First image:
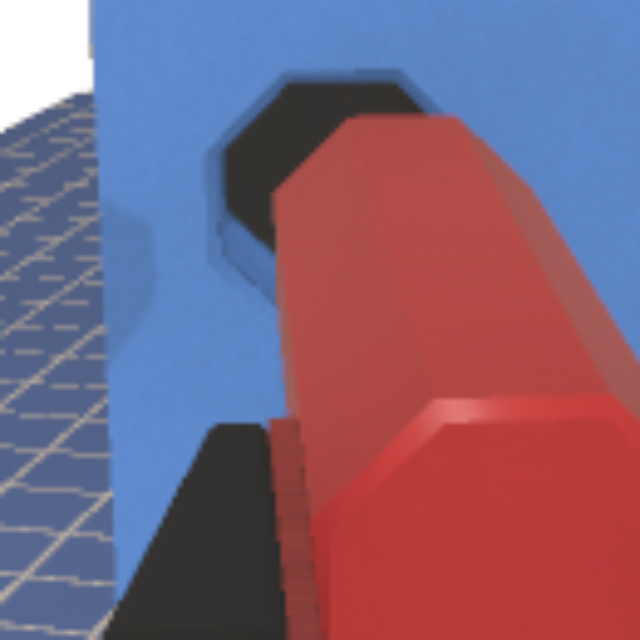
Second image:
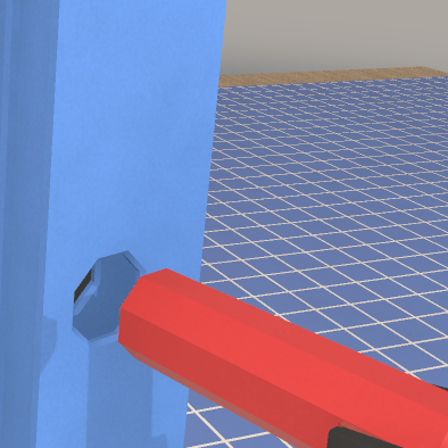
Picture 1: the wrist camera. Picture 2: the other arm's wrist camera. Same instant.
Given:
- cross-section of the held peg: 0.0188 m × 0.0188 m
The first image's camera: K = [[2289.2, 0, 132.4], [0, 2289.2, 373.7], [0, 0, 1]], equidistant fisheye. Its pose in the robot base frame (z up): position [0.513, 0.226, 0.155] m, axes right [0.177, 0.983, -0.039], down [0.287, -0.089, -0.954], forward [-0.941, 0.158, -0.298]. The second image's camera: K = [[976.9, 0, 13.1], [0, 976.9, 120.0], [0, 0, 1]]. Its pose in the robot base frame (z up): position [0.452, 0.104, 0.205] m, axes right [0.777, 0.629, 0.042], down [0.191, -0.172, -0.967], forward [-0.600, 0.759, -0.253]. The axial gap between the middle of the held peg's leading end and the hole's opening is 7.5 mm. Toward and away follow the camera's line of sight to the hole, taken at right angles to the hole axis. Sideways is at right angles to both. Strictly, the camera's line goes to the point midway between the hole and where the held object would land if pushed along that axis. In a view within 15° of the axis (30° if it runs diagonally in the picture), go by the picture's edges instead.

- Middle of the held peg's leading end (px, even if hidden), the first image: (402, 240)
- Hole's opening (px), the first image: (343, 206)
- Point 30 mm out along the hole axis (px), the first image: (355, 314)
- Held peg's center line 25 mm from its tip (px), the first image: (433, 333)
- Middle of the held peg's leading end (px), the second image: (147, 311)
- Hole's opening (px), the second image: (110, 299)
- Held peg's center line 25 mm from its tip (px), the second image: (242, 358)
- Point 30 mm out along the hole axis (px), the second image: (215, 356)
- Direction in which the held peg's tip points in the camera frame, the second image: [-0.63, -0.21, 0.75]
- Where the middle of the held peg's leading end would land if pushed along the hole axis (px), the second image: (123, 299)
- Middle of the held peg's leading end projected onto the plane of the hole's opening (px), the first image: (397, 216)
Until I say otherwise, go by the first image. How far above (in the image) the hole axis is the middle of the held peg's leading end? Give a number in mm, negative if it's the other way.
-0.7
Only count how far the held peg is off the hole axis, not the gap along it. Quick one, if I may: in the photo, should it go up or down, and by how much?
Up, 0.7 mm
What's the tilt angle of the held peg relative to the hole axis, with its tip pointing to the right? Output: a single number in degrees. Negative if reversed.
-2
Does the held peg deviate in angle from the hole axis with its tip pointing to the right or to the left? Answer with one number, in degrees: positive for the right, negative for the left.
-2
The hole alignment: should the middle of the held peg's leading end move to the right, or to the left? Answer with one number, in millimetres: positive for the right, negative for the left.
-4.2
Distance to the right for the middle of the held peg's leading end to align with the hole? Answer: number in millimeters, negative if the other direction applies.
-4.2
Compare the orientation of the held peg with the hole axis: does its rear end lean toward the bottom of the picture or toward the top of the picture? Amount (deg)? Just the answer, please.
1 deg up
